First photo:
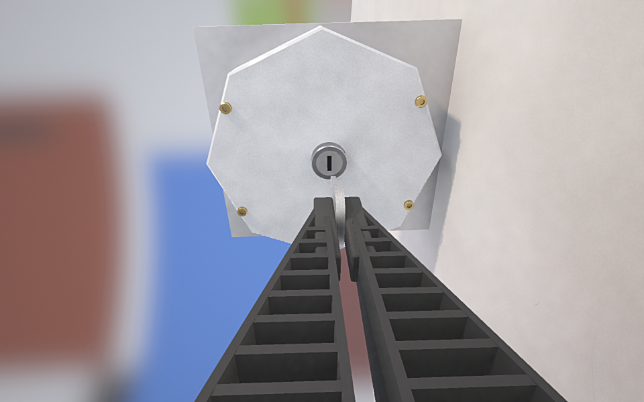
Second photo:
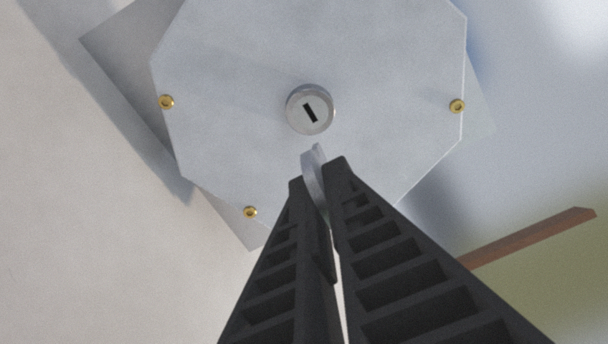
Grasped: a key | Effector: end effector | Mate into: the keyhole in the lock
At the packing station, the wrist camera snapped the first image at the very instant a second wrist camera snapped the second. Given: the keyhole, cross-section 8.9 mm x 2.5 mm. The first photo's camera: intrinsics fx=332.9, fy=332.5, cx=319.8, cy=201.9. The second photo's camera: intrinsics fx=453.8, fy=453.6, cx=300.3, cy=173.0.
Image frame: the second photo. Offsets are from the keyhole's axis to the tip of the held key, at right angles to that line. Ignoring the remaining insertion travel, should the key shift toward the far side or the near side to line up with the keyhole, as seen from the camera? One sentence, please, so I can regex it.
It should shift toward the near side.
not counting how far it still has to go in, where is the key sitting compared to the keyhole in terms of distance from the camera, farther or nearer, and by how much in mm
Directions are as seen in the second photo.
farther, 1.6 mm
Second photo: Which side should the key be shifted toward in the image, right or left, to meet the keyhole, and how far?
Left, 0.7 mm
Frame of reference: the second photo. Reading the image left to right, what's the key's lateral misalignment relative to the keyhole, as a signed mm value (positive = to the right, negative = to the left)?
+0.7 mm
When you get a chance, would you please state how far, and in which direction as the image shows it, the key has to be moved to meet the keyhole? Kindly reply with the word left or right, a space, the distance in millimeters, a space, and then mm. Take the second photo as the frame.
left 0.7 mm
